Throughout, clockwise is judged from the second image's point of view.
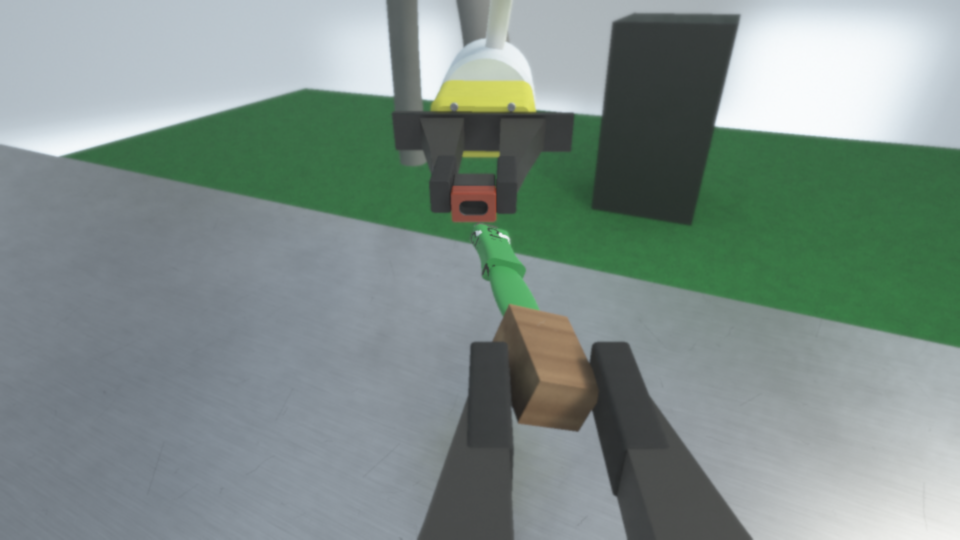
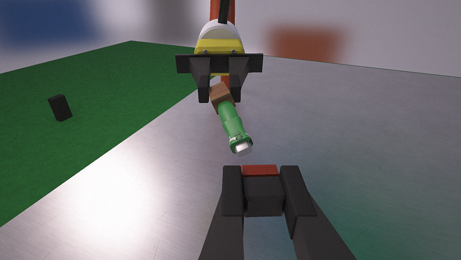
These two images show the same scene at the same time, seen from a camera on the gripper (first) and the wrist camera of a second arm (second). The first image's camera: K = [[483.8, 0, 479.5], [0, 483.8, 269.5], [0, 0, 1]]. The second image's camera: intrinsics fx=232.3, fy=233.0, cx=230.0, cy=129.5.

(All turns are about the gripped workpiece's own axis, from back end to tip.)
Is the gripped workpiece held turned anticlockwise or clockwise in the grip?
anticlockwise

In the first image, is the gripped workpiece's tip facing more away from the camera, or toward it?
away
